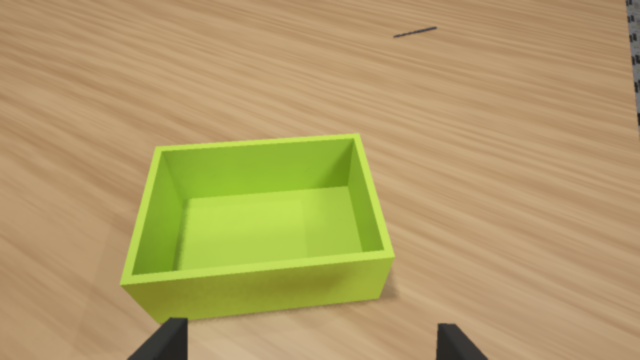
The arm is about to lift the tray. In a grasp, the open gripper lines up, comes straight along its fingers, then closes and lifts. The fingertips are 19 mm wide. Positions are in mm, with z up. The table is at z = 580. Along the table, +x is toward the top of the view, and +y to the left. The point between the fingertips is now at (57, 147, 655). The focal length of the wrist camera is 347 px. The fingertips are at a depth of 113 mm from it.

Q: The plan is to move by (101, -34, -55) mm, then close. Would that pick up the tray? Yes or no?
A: Yes

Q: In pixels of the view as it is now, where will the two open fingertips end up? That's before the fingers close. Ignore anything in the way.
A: (304, 200) and (431, 203)
